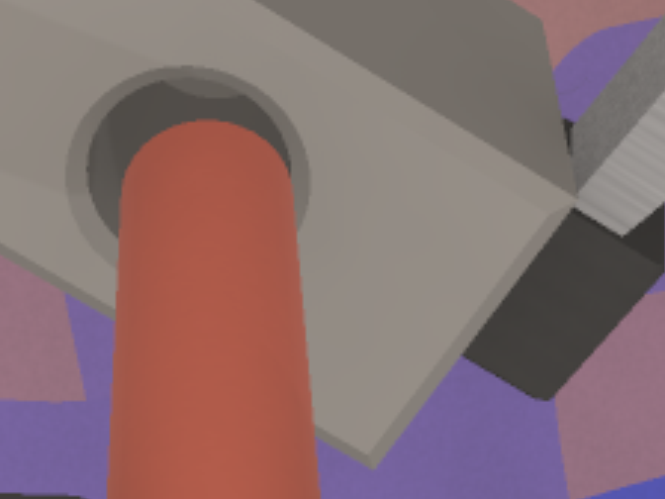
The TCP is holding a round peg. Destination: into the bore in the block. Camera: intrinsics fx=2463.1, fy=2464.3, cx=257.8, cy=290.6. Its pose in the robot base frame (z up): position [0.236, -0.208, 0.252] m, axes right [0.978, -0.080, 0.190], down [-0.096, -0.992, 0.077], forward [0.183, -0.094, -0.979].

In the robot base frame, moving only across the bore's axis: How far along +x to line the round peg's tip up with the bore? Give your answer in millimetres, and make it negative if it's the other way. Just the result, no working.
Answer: -1.5
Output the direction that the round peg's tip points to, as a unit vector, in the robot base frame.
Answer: [0.18, 0.39, -0.90]
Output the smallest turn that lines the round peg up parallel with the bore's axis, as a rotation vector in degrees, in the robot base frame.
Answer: [-3, -3, -2]
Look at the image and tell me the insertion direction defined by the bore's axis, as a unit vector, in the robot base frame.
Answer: [0.24, 0.33, -0.91]
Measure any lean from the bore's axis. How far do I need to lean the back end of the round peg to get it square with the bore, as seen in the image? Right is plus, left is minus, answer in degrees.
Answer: -4.2°
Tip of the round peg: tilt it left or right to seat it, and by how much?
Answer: Right by 4.2°
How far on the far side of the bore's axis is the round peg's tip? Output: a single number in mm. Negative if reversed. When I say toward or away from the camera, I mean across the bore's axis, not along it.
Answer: -1.1
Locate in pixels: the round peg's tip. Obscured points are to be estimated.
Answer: [207, 198]
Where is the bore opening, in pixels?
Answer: [187, 181]
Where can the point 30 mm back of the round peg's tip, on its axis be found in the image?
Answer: [212, 459]
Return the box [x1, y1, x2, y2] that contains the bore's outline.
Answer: [85, 85, 290, 275]
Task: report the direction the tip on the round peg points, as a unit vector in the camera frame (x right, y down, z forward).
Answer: [-0.03, -0.48, 0.88]
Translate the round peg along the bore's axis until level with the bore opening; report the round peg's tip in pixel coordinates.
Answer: [211, 169]
